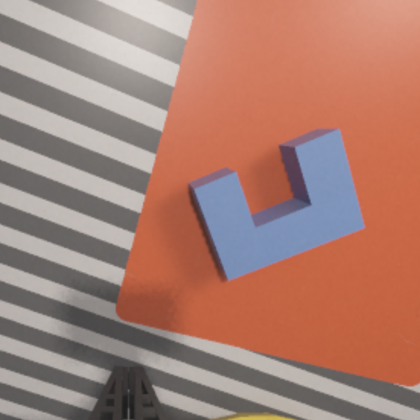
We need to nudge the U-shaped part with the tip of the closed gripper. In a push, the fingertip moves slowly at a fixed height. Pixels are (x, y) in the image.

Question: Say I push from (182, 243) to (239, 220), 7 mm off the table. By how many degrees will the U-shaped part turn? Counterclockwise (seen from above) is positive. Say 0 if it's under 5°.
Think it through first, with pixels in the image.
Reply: In the image, it goes mostly right.
The center of mass is at (275, 210). Projected to the push's height, it's at (271, 208).
The push's line passes through the center of mass.
Pushing right, through the center of mass, slides it with almost no turn.
Answer: 0
